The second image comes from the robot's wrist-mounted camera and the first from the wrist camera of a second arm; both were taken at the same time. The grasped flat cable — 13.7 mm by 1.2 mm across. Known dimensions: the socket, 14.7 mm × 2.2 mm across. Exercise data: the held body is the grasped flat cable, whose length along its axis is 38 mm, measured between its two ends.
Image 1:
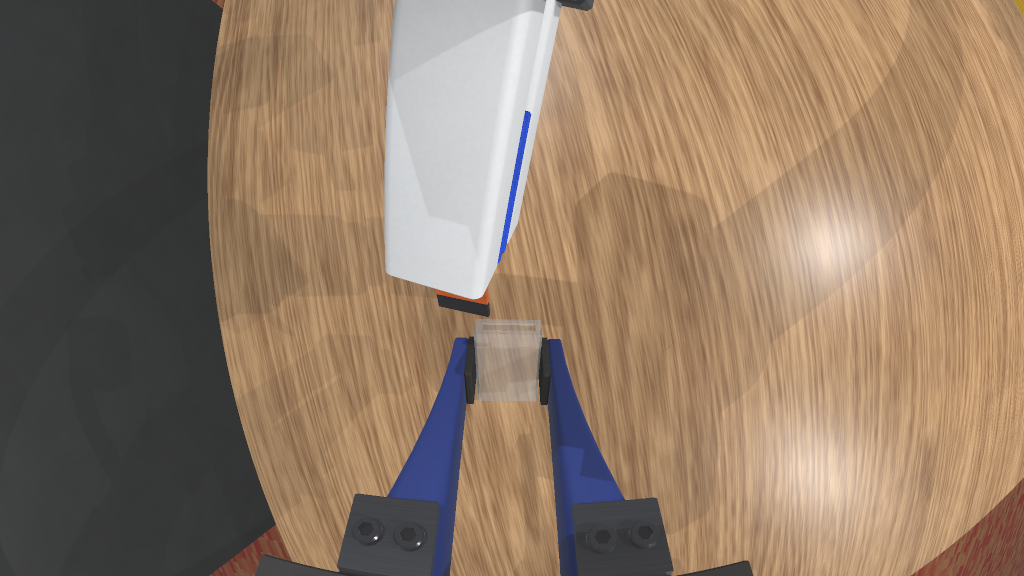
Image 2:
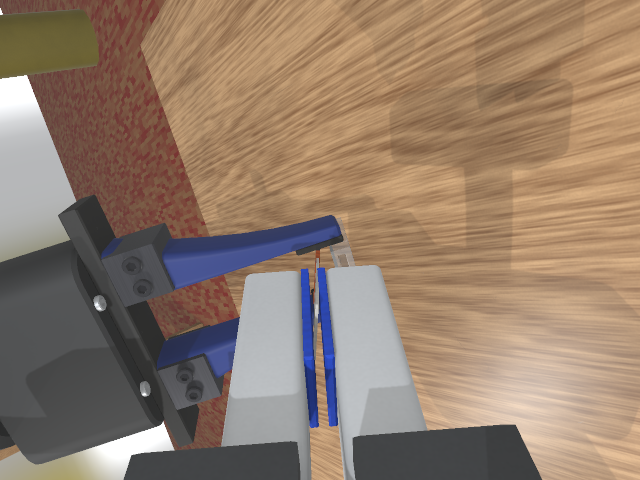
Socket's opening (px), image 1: [508, 326]
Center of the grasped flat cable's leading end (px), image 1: [464, 310]
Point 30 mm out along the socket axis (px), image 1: [509, 232]
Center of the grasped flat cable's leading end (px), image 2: [316, 267]
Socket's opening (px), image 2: [348, 275]
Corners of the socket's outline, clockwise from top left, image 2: [338, 256], [345, 254], [357, 293], [350, 295]
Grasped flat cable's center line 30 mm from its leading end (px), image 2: [315, 315]
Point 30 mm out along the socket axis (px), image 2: [360, 322]
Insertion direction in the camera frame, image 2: [-0.06, -0.35, 0.93]
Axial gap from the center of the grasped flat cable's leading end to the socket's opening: 12 mm
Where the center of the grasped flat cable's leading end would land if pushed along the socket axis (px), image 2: [314, 251]
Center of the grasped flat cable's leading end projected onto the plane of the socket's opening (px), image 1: [466, 345]
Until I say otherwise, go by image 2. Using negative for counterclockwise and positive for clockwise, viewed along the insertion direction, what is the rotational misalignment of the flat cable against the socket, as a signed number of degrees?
+19°
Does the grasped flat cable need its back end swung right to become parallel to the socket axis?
Yes
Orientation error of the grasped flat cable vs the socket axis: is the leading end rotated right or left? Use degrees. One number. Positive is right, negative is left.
3
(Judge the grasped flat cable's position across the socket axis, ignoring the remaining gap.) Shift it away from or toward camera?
Away
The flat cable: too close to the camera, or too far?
Too close
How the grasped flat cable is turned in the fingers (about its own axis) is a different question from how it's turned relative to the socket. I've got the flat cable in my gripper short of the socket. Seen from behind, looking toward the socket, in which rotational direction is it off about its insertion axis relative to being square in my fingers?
Clockwise
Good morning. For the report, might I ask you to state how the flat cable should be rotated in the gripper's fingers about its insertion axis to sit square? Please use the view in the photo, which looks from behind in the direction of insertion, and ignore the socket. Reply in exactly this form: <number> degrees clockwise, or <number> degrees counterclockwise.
6 degrees counterclockwise
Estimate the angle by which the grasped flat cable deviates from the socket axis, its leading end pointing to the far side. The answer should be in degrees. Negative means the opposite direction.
3
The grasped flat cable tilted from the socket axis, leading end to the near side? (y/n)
No
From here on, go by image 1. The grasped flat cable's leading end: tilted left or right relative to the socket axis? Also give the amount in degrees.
Right, 3°
